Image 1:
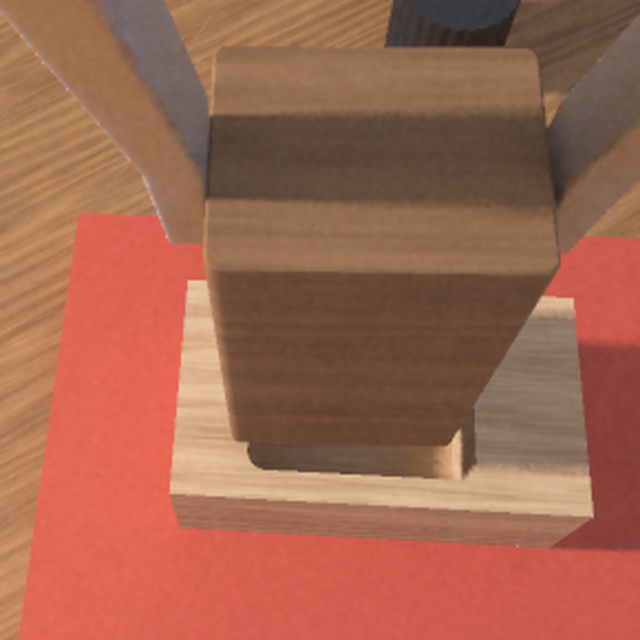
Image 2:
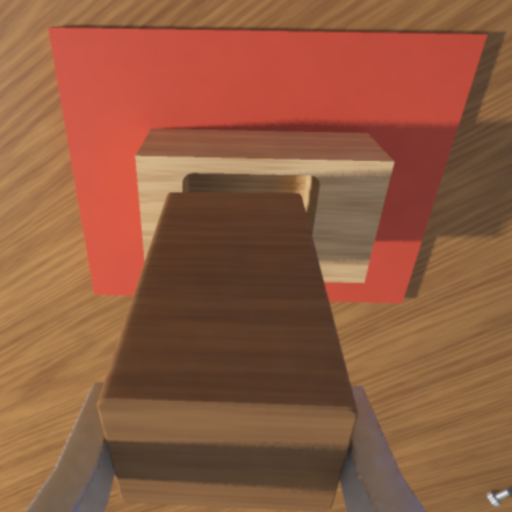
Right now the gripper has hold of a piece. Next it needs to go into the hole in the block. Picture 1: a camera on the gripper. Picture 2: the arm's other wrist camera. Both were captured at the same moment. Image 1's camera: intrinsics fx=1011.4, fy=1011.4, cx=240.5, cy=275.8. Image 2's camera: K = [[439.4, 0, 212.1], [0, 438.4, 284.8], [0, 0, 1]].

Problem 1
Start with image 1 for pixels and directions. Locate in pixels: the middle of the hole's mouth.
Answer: [361, 389]

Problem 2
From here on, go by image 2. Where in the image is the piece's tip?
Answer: [233, 237]

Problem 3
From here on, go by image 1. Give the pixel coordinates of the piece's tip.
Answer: [340, 365]

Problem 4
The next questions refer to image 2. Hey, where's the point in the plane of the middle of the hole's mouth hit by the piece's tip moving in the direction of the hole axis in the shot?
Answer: [233, 221]

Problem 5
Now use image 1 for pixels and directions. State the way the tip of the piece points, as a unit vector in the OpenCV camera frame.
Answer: [0.03, 0.40, 0.91]

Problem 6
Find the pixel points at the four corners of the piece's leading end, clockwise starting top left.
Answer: [238, 290], [441, 293], [449, 445], [233, 440]

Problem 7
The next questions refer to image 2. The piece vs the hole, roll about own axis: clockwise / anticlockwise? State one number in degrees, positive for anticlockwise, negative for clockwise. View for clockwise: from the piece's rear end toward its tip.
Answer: 1

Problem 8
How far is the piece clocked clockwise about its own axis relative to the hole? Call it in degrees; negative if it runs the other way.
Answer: -1

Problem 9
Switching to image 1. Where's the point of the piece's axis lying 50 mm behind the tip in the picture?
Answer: [358, 260]

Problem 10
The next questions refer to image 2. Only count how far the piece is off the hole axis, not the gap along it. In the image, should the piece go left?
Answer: No

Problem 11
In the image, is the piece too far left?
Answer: Yes

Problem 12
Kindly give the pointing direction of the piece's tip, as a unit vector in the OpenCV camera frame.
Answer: [0.06, -0.59, 0.81]

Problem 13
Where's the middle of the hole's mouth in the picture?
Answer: [248, 223]

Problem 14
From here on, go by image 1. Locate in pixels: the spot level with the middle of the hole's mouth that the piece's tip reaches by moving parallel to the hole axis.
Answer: [335, 385]

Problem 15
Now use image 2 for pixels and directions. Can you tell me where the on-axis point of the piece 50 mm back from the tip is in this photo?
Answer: [229, 340]

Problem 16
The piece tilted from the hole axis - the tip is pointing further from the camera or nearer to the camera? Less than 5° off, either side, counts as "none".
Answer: none

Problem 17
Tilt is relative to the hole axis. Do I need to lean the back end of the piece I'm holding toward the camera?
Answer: Yes.

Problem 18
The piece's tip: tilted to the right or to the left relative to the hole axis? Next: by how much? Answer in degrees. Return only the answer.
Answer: right, 1°

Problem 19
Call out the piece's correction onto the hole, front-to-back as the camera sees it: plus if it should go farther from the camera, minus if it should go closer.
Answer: +1.1 mm

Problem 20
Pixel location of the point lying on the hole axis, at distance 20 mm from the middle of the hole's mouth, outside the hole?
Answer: [250, 251]

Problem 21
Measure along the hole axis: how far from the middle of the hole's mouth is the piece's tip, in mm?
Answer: 12.1 mm
